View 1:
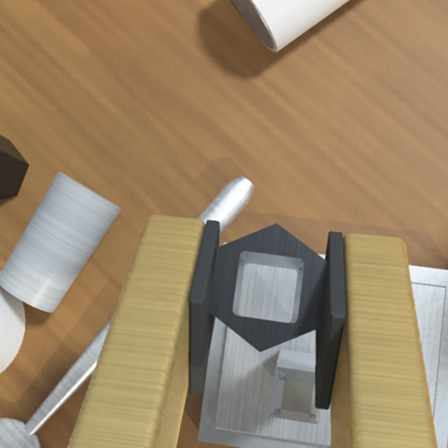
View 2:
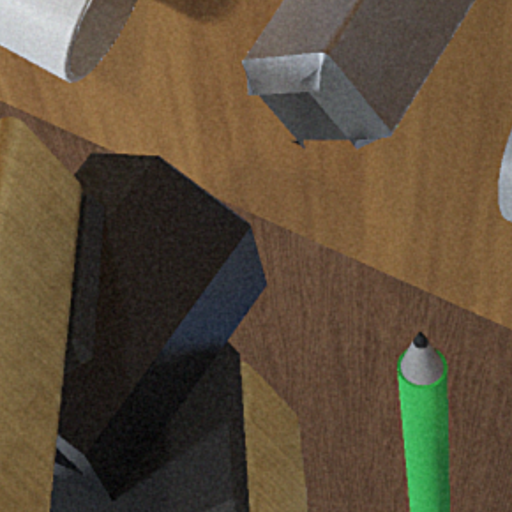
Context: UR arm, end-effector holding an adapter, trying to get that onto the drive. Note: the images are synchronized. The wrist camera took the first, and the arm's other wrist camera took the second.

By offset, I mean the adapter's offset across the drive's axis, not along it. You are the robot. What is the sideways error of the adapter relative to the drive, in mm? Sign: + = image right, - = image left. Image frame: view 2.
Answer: -4.0 mm

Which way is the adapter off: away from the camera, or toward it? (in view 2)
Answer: away

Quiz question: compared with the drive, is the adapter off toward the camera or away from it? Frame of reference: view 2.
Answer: Away from it

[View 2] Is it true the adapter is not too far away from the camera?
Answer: No

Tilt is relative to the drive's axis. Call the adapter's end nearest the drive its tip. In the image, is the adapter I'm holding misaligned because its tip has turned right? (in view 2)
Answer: Yes

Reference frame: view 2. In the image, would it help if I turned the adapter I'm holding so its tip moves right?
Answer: No

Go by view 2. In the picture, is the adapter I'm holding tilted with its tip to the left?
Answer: No
